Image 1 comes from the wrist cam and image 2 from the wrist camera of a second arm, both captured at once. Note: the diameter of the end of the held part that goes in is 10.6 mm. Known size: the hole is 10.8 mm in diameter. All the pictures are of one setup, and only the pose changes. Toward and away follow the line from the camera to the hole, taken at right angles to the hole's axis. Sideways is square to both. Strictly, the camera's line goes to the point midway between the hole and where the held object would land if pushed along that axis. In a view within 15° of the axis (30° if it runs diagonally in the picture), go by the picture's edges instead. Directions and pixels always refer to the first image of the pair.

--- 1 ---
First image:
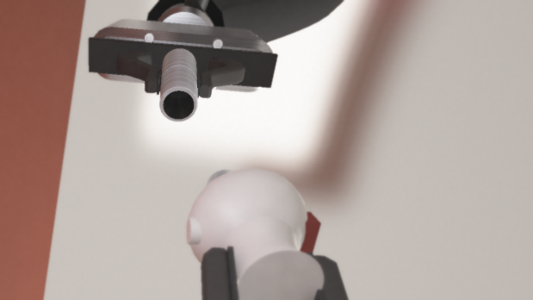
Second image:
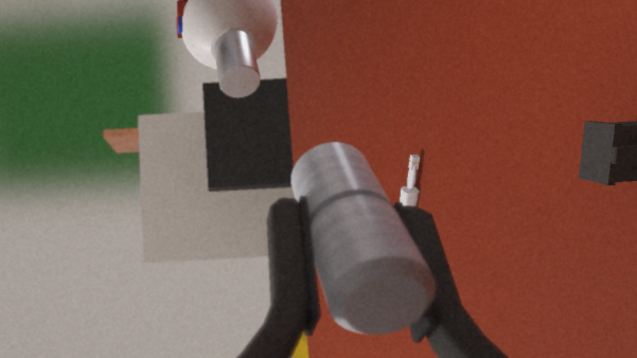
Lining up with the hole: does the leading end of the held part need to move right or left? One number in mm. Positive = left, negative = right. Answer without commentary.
13
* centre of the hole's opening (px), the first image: (178, 105)

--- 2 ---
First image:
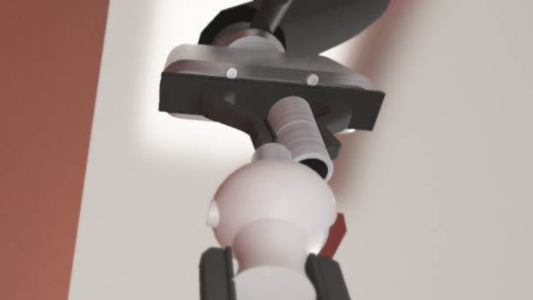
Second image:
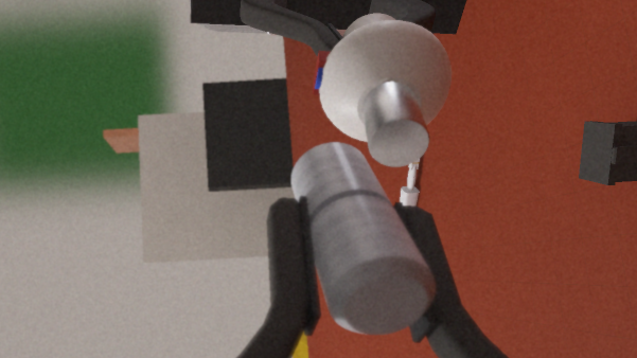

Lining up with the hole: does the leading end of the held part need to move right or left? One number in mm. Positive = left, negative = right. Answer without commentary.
-8

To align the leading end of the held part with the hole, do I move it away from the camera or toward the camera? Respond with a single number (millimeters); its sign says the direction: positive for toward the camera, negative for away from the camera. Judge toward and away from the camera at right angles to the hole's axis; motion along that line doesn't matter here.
-11
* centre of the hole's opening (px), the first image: (307, 174)

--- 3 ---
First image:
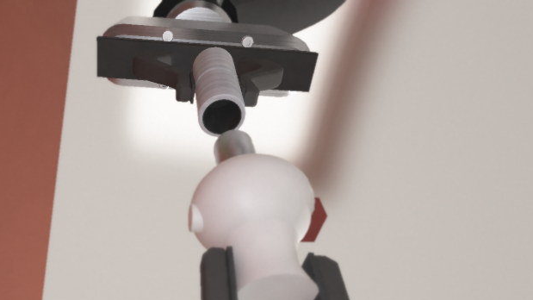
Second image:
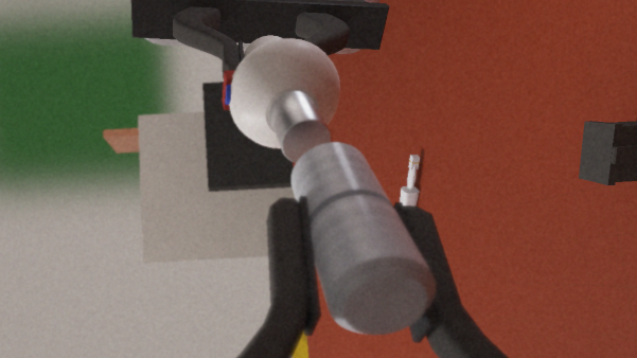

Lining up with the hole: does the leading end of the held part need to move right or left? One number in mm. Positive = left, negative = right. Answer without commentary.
1

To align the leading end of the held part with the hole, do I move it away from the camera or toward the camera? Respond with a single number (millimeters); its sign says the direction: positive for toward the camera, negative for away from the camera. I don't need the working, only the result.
1
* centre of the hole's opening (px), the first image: (221, 117)

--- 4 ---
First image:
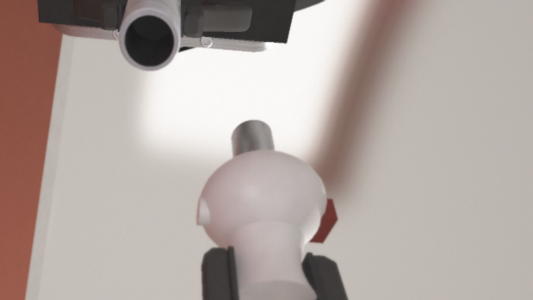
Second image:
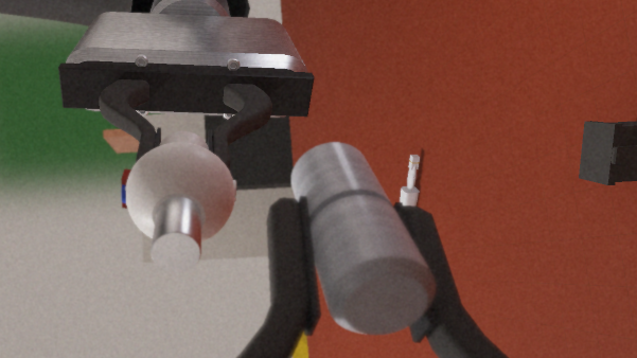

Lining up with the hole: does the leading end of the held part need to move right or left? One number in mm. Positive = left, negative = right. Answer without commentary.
23

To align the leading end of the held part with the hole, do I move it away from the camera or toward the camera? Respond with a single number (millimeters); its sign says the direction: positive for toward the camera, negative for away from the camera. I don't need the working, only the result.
26
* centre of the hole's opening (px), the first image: (149, 42)

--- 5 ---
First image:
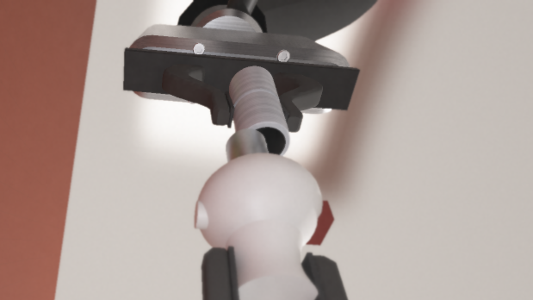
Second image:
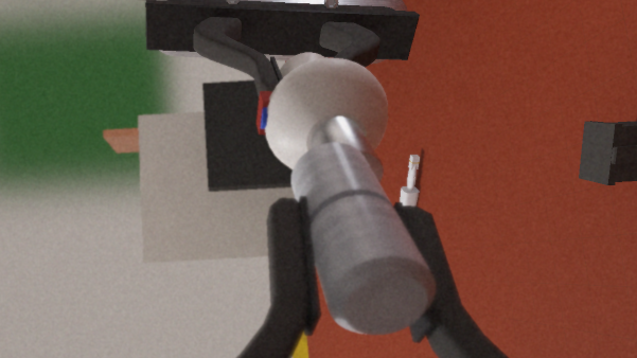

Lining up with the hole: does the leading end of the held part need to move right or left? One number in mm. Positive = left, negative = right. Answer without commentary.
-5

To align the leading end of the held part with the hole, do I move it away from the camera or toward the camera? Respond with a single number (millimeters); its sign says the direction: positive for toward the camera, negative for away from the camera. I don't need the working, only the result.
-2
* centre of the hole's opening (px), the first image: (263, 145)
